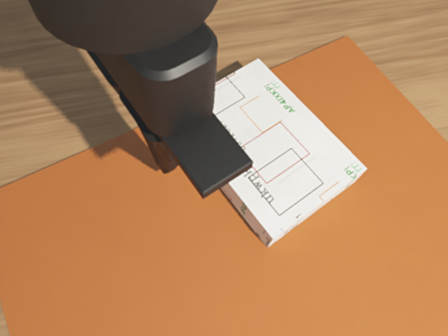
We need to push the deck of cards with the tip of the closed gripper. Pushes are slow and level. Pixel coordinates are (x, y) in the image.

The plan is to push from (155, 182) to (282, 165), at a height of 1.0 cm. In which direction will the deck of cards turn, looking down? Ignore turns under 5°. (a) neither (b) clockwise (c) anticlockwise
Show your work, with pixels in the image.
In the image, it goes mostly right.
The center of mass is at (262, 145).
The push's line passes below the center of mass.
Pushing right, below the center of mass, turns it counterclockwise.
Answer: c
